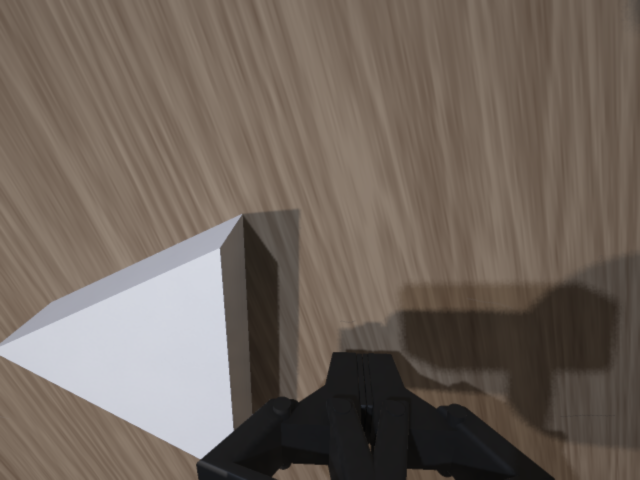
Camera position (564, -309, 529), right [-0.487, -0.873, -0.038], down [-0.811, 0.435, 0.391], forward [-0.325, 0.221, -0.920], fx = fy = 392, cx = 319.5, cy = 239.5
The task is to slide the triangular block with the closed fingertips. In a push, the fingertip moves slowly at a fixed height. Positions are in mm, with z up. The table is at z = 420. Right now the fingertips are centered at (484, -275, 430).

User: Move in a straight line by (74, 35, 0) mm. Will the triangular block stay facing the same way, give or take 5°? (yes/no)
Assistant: no

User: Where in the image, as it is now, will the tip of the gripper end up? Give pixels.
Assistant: (125, 227)

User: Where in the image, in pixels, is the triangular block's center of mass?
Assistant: (168, 341)

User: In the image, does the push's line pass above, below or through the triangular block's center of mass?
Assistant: Above it

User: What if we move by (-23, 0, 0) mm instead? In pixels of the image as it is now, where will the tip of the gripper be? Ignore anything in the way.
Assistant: (392, 419)

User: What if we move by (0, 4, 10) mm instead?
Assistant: (349, 400)

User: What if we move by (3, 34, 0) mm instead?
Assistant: (264, 401)

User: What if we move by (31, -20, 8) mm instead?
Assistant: (376, 281)

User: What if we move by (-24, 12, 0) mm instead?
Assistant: (361, 433)

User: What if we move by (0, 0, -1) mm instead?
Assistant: (360, 367)
